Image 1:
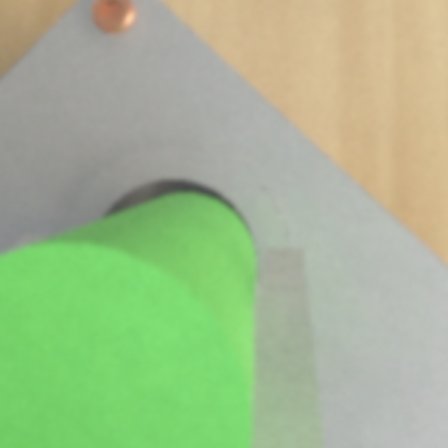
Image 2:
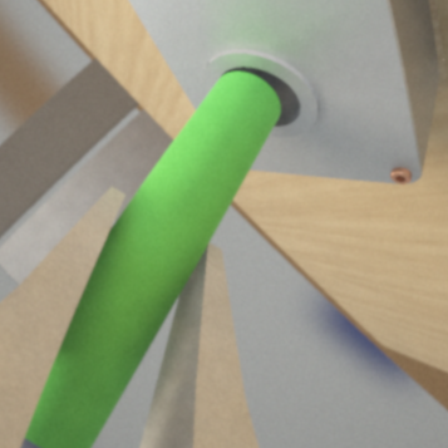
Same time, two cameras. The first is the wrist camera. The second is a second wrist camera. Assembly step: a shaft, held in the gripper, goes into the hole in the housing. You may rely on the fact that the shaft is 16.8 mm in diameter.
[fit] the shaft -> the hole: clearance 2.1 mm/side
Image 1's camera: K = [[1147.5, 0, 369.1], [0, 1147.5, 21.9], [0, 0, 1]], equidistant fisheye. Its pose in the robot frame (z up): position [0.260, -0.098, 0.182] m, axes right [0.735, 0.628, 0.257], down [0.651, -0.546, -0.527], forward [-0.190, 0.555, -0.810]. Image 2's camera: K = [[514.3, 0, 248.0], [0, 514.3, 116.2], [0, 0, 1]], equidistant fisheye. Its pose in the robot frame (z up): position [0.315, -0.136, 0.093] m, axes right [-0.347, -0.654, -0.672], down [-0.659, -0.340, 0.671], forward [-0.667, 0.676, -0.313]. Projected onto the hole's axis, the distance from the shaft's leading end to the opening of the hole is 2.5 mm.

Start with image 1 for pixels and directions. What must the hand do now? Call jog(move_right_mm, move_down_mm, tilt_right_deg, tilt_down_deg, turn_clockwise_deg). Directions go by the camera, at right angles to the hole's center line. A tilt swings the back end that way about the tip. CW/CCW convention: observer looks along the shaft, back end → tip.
jog(-2.3, 0.0, -6, -8, 0)
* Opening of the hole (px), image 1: (171, 263)
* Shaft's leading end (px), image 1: (186, 262)
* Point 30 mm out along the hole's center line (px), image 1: (114, 245)
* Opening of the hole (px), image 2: (258, 98)
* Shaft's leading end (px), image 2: (247, 101)
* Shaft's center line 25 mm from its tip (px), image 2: (199, 174)
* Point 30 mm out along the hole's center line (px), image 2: (209, 203)
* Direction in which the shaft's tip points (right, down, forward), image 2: [0.38, -0.62, 0.68]
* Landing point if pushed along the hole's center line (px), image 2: (250, 93)
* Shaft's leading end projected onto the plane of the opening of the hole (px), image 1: (190, 263)
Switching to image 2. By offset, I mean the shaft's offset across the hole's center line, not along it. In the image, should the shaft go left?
No
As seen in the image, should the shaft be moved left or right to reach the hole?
Right
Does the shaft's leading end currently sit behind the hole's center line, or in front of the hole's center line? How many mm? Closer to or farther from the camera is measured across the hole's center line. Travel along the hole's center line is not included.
0 mm
